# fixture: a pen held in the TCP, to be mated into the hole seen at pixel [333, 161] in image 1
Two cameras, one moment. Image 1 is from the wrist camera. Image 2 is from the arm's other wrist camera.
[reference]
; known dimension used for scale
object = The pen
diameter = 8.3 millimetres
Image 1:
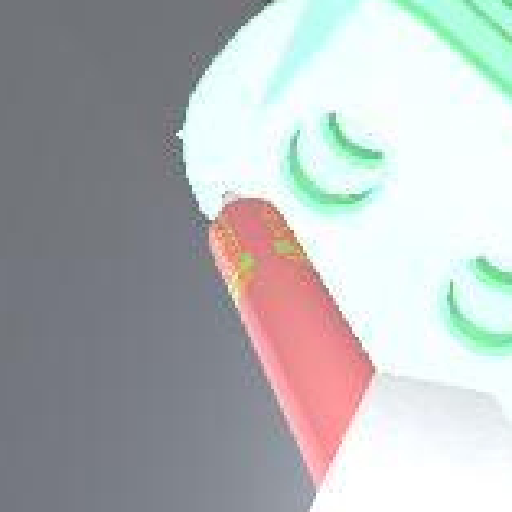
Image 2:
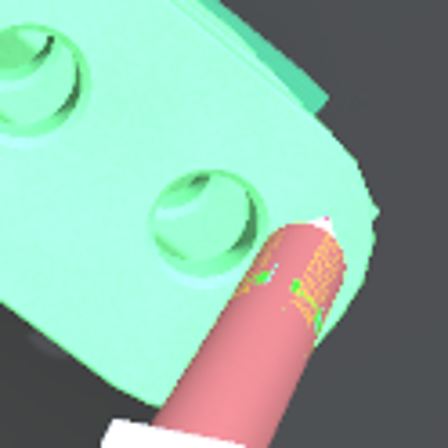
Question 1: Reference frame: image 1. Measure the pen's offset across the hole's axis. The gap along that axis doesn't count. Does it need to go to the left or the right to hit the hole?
right
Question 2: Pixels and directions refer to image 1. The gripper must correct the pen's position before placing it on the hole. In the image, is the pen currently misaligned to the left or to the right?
To the left
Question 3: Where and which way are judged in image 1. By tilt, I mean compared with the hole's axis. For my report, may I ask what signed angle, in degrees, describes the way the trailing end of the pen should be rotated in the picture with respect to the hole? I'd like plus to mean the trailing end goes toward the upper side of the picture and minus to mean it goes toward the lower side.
+2.1°
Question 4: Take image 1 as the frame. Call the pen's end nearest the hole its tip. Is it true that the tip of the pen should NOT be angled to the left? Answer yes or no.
yes
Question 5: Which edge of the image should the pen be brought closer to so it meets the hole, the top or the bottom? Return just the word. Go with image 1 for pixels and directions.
top
